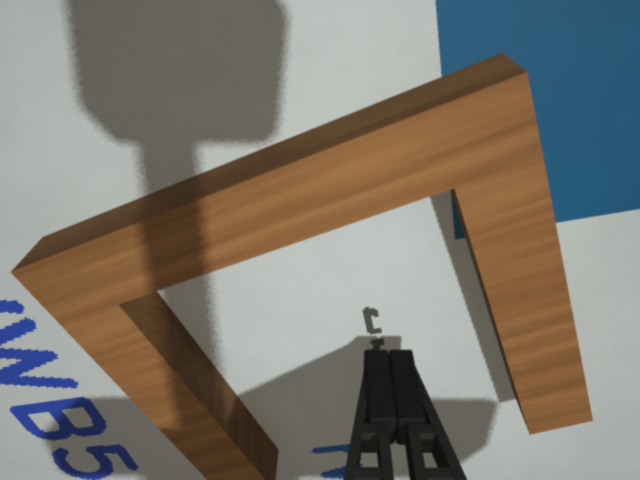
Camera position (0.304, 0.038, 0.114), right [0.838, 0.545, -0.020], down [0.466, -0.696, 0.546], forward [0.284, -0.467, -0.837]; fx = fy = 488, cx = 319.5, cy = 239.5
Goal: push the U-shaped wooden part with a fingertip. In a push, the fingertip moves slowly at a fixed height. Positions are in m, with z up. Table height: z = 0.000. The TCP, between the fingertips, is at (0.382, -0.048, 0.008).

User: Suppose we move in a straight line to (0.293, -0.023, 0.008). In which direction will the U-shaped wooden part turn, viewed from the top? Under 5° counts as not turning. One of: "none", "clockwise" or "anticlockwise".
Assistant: none

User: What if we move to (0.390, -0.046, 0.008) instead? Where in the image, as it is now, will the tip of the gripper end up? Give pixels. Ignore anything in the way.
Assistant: (412, 369)
